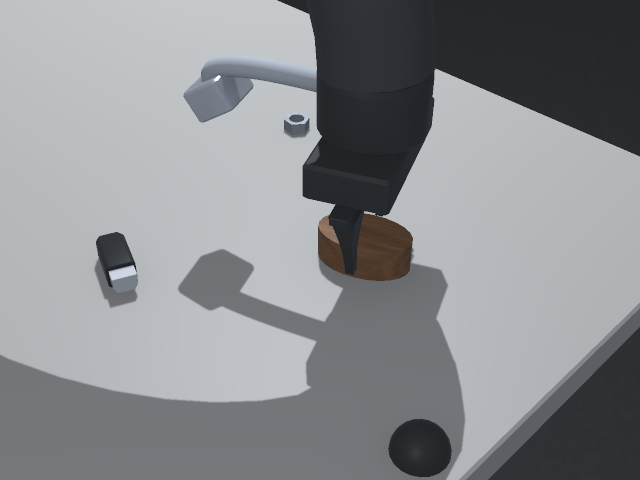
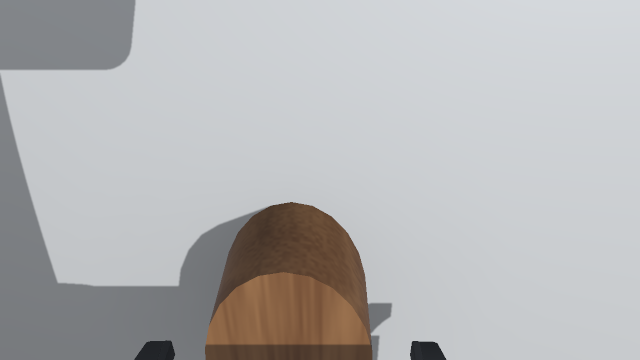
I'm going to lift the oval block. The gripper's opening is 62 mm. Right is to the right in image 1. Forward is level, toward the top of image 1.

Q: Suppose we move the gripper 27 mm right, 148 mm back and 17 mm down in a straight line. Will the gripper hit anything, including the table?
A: Yes.
